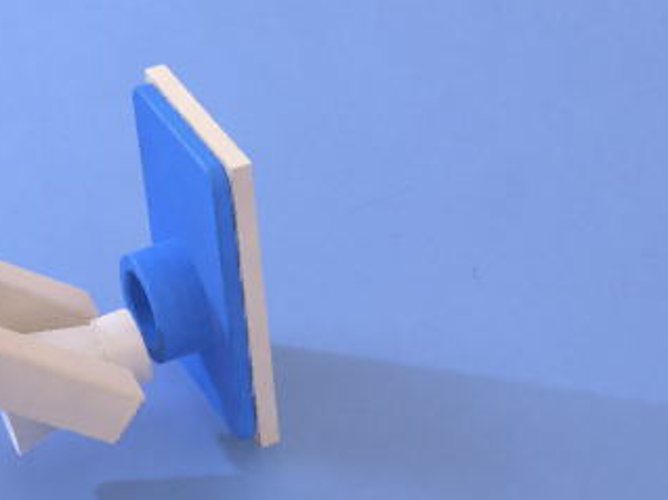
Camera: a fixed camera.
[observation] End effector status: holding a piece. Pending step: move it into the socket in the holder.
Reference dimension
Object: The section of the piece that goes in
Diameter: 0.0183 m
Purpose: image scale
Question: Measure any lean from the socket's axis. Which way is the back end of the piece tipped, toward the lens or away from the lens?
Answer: Away from the lens
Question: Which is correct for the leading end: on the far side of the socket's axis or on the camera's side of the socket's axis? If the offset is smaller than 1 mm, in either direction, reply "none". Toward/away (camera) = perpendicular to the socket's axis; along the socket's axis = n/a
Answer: Camera's side
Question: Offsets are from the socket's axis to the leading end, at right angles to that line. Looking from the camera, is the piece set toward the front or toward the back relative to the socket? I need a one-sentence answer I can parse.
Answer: It is set toward the front.
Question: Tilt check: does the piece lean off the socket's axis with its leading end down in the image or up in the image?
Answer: Up
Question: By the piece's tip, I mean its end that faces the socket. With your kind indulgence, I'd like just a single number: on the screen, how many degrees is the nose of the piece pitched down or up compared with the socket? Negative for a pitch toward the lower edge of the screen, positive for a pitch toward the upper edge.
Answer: +3°
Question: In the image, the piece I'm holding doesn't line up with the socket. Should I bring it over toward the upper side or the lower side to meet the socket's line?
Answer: upper
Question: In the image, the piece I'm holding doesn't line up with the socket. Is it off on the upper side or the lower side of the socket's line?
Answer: lower
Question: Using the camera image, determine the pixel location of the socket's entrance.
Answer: (141, 309)
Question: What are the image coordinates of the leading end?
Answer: (139, 343)
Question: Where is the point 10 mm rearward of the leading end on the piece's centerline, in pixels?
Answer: (99, 359)
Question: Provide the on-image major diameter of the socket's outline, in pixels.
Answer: 79 px
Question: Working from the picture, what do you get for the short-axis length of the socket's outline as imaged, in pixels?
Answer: 19 px
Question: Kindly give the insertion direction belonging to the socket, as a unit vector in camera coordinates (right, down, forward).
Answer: [0.86, -0.29, 0.42]
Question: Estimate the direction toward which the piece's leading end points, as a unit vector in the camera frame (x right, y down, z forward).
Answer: [0.89, -0.34, 0.31]
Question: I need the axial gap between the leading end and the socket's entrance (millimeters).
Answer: 4.1 mm
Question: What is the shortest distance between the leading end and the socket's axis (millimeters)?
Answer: 8.9 mm
